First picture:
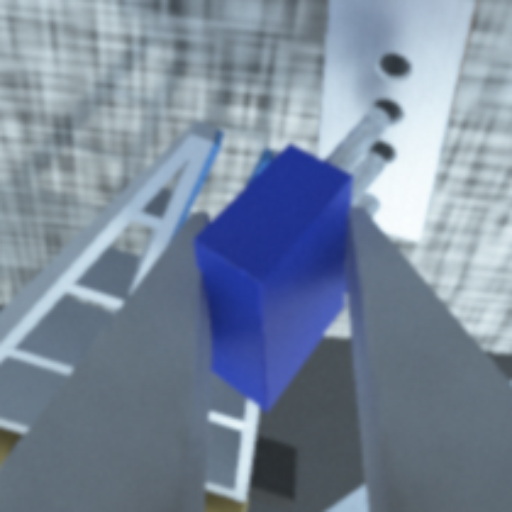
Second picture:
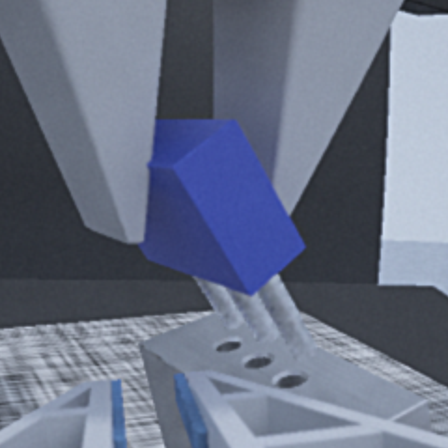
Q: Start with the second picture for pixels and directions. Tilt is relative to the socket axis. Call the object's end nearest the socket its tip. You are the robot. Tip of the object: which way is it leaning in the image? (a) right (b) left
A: a
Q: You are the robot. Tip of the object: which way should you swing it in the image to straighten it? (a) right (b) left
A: b
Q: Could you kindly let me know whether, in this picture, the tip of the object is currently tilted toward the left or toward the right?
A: The tip is tilted toward the right.
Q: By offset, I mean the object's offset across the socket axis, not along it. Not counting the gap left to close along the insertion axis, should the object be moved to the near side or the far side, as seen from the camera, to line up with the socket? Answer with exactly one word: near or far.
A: far
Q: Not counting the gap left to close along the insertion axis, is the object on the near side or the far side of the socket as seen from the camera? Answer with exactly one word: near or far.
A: near
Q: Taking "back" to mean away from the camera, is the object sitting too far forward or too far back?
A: too far forward
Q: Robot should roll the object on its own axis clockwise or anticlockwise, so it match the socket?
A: clockwise
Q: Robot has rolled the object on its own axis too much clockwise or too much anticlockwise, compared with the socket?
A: anticlockwise
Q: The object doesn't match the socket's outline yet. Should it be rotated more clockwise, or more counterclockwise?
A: It should be rotated more clockwise.
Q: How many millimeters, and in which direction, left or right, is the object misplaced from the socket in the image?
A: 3.1 mm, right
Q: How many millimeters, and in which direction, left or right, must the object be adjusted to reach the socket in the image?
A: 3.1 mm, left
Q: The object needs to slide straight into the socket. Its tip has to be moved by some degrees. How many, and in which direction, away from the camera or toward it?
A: 10.0 degrees, toward the camera.
